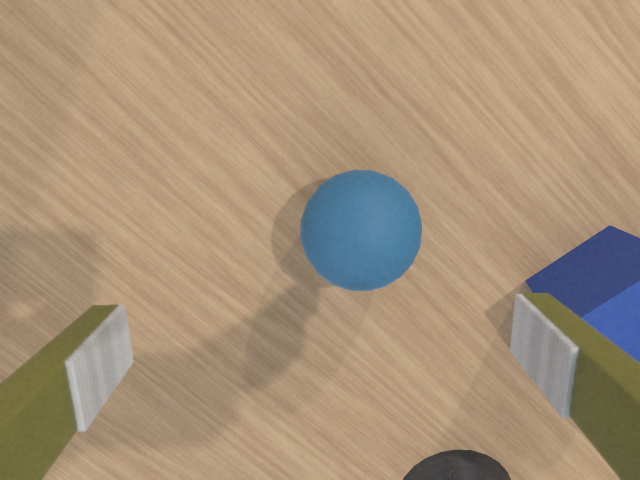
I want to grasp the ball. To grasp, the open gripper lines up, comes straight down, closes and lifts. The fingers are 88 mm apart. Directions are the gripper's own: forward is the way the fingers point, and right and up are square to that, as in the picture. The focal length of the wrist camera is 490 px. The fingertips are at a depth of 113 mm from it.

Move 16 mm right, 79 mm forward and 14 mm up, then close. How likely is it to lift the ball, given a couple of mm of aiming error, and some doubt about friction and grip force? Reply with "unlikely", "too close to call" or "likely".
too close to call

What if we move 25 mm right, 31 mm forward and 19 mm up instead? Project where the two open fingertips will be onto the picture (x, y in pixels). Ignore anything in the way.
(251, 216) and (564, 208)

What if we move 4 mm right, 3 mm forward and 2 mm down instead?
(154, 334) and (524, 324)
